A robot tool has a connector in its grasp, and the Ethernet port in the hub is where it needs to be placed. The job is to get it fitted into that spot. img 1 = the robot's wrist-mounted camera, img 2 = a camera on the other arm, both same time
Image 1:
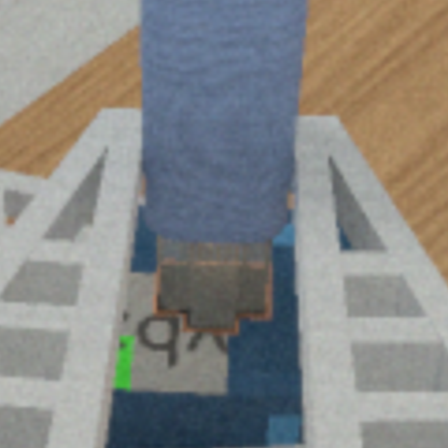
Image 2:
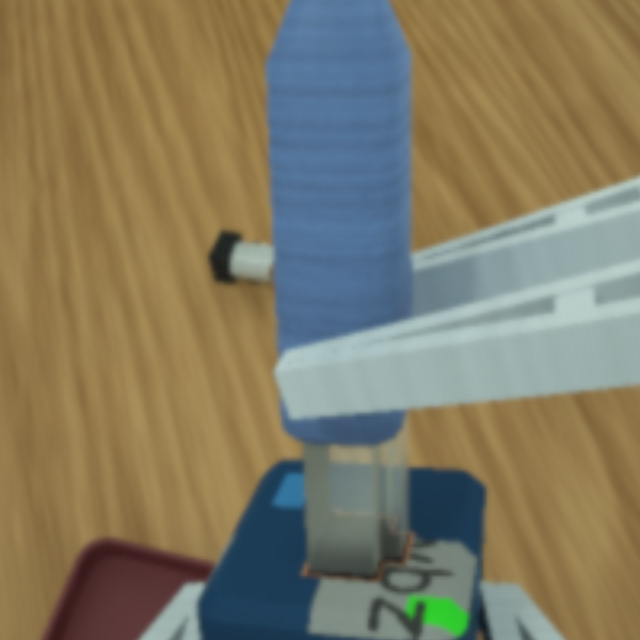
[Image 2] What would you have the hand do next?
It's lined up and straight, so guide it straight in.
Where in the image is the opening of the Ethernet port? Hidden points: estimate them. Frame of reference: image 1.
(212,289)
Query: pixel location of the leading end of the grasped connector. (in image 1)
(212,288)
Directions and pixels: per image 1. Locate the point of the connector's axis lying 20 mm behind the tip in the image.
(217,171)
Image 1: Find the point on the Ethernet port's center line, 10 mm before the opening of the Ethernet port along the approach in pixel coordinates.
(214,234)
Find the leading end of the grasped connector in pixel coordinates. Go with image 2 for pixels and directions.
(351,543)
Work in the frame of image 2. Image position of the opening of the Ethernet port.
(351,544)
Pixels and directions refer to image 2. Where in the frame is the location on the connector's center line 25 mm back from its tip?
(346,316)
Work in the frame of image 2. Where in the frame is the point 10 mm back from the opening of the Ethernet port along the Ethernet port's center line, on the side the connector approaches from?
(349,460)
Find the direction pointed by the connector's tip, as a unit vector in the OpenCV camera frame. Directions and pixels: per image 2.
[0.02, 0.95, 0.30]
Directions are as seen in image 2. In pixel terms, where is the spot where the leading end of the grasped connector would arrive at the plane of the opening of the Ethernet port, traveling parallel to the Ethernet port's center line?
(351,544)
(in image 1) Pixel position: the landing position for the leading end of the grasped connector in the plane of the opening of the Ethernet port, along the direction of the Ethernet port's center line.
(212,289)
